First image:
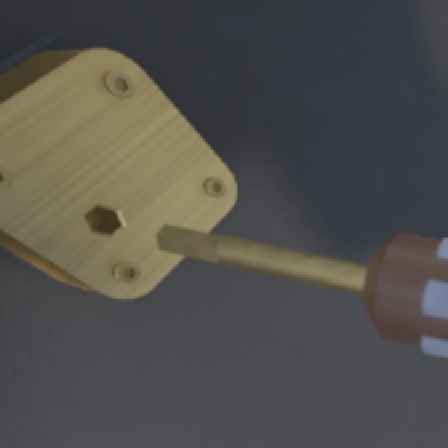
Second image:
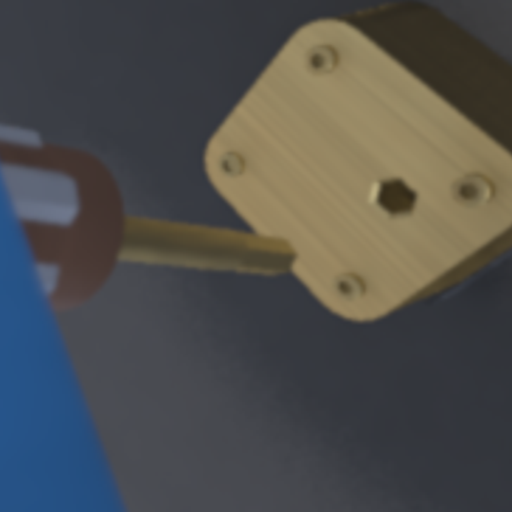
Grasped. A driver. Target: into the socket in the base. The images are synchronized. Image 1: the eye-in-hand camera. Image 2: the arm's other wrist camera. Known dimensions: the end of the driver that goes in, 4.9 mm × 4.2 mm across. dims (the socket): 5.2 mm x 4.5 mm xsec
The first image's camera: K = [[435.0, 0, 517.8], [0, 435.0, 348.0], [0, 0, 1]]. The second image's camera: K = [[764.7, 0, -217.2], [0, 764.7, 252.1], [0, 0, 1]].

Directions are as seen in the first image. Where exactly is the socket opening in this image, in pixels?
[106, 221]
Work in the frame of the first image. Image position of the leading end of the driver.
[166, 238]
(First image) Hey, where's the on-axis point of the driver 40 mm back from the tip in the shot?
[411, 290]
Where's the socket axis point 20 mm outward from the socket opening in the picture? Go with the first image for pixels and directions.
[173, 234]
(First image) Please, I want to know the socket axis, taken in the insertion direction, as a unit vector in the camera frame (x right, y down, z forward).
[-0.90, -0.22, 0.37]
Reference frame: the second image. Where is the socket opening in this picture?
[392, 198]
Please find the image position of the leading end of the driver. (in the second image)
[279, 256]
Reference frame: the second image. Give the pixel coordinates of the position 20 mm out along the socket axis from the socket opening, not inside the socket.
[285, 237]
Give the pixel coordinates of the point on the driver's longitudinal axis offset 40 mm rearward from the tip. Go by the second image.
[37, 227]
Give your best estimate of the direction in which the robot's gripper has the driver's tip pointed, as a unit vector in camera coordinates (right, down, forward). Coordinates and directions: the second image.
[0.90, 0.08, 0.43]
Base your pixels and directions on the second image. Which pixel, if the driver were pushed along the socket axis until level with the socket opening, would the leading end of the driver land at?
[396, 213]
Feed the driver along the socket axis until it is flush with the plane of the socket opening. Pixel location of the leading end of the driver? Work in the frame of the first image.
[92, 222]
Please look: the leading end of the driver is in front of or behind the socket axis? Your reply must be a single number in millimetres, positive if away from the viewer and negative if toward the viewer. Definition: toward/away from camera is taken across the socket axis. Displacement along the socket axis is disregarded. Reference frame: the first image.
-1.9
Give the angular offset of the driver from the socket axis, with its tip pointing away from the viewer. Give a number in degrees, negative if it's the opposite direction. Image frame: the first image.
-21.0
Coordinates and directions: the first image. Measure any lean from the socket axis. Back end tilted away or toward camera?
away
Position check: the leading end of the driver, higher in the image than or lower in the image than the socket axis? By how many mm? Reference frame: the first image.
Lower, 0.8 mm
